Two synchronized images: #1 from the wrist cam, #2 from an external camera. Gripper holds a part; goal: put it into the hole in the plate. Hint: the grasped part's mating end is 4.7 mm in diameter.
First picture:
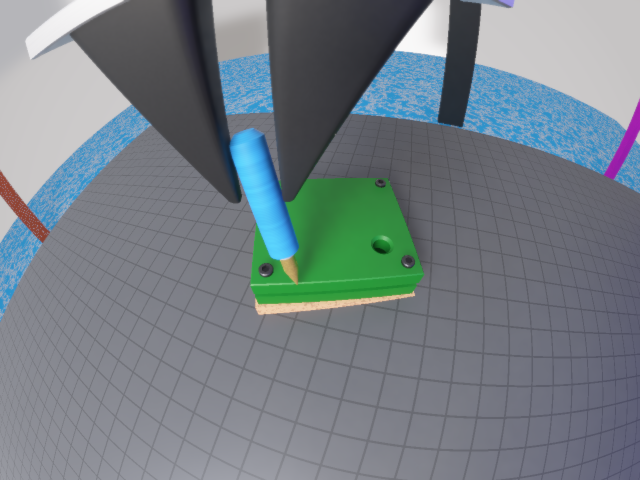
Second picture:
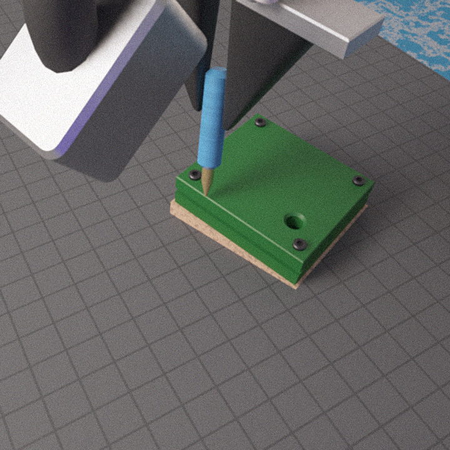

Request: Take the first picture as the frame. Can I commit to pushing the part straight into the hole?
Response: No. Tilt the part's back end 16° to the right and 13° nearer to the camera, pivoting on its tip. Shift the part 27.6 mm to the right and 23.5 mm further from the camera. Then push it straight in.
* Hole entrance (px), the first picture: (382, 244)
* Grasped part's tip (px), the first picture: (297, 283)
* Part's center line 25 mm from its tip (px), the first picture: (273, 220)
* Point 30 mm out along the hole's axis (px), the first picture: (401, 183)
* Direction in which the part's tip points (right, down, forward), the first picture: [0.21, 0.80, 0.57]
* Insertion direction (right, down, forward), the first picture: [-0.02, 0.63, 0.78]
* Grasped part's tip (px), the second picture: (205, 196)
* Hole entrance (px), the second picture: (295, 220)
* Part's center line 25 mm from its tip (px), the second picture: (212, 137)
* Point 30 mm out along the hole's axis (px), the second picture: (312, 167)
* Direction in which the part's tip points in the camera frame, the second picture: [-0.11, 0.86, 0.50]
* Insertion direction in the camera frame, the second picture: [-0.10, 0.63, 0.77]
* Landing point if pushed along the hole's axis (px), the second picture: (205, 198)
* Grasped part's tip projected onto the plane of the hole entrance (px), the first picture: (297, 285)
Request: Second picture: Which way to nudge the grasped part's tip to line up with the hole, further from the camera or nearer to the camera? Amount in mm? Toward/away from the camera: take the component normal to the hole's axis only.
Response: 1.6 mm nearer
